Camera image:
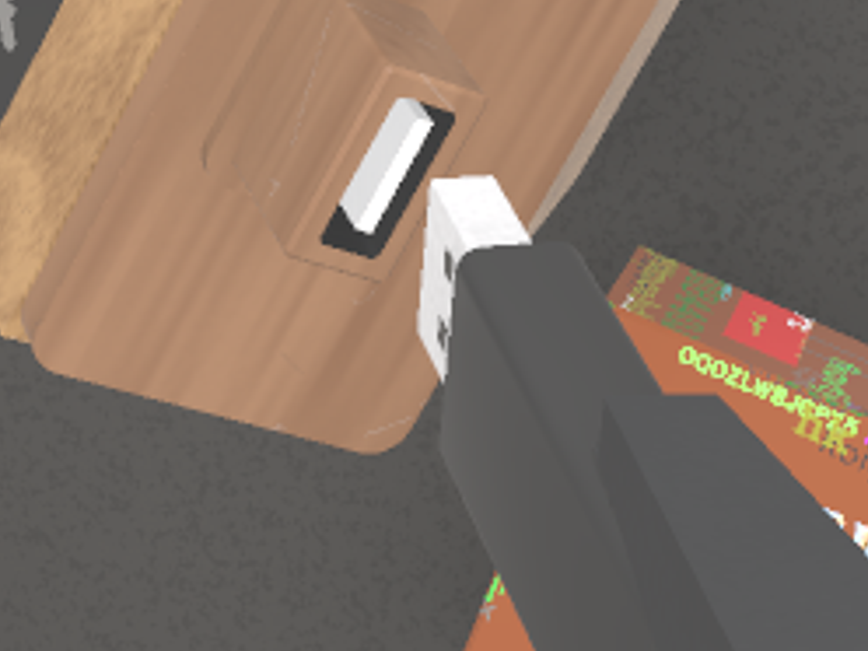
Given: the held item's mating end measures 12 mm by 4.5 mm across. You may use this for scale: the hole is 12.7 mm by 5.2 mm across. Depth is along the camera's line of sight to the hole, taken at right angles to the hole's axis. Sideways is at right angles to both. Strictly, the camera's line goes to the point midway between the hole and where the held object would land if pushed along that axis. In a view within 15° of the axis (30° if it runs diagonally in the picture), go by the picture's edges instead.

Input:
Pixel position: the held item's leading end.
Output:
x=454, y=253
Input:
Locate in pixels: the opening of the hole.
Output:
x=387, y=178
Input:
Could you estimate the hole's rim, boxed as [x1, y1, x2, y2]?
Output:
[316, 95, 459, 260]
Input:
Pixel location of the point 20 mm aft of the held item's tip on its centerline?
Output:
x=544, y=419
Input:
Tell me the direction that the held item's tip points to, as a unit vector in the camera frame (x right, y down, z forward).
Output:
[-0.20, -0.39, 0.90]
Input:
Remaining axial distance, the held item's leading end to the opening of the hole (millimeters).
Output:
11.7 mm
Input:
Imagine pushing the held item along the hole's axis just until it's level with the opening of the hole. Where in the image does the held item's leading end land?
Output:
x=395, y=163
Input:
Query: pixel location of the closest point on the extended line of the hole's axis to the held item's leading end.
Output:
x=446, y=269
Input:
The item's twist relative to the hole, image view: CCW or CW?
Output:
CCW
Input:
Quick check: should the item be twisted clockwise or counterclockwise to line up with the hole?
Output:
clockwise
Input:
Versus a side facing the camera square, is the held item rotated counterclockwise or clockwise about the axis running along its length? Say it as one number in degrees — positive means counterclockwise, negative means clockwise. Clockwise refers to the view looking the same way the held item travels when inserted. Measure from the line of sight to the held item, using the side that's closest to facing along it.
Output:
-29
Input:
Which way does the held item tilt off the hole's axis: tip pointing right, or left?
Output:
right
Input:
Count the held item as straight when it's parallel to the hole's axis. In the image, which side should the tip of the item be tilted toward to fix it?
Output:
Left
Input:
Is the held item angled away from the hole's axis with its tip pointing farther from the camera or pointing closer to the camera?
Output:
farther
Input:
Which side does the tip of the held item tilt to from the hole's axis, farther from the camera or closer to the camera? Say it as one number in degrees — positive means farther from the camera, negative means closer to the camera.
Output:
5
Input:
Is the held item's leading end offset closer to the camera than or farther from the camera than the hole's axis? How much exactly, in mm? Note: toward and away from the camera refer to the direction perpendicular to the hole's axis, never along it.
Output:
0.8 mm closer
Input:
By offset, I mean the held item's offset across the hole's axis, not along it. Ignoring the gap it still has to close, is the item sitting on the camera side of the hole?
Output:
Yes
